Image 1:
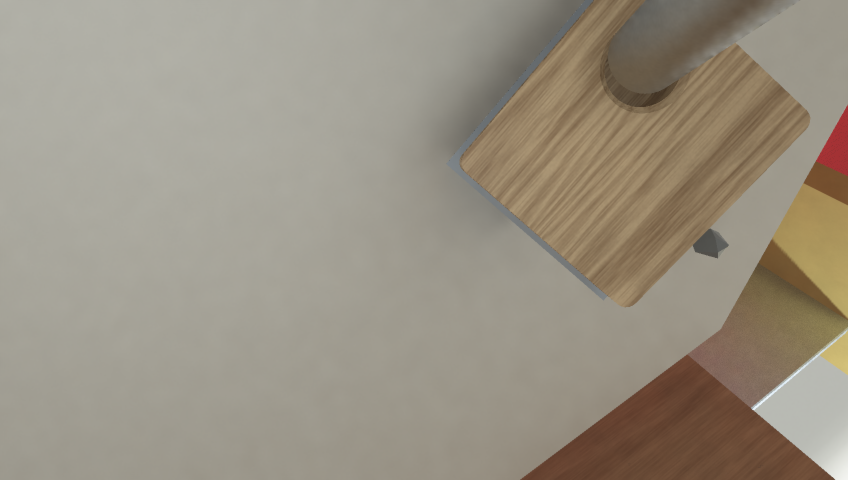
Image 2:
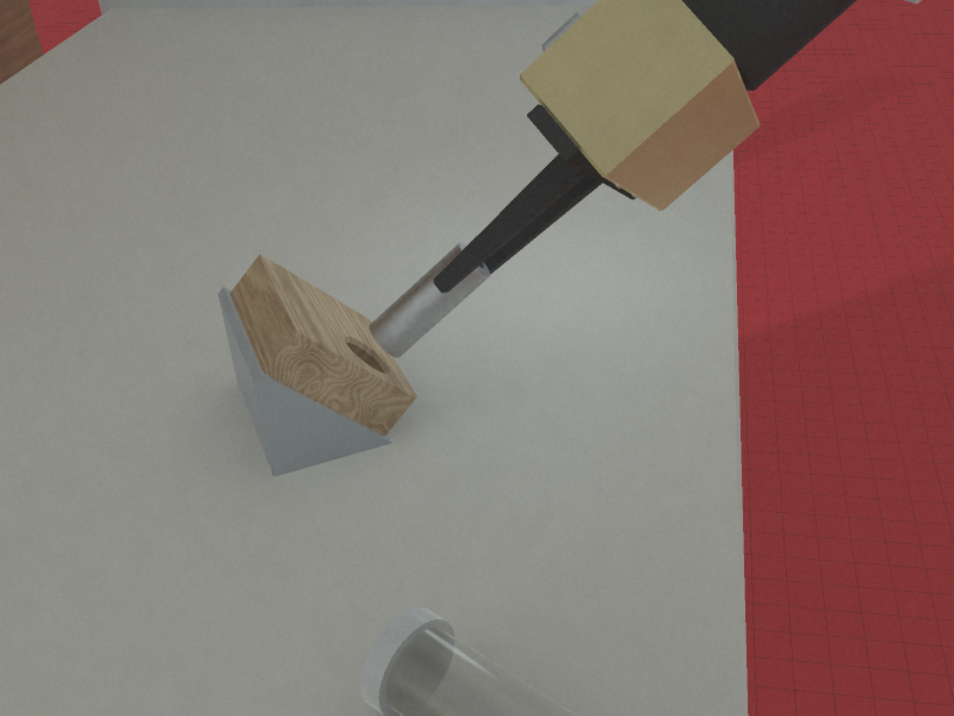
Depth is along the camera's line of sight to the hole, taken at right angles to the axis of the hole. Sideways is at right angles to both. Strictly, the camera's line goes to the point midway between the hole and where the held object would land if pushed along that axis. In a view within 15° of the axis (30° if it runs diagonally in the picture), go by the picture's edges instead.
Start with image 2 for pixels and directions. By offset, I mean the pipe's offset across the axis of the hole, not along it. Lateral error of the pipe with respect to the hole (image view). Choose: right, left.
Right

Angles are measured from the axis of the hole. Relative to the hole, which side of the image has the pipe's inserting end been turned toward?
Left

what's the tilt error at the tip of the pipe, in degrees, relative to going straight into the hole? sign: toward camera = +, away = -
-5.1°

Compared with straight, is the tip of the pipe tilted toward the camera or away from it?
The tip is tilted 5.1° away from the camera.

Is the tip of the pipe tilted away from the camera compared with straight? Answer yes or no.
yes

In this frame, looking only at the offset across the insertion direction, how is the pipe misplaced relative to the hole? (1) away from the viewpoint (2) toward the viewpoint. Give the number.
1

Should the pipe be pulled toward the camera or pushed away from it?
pulled
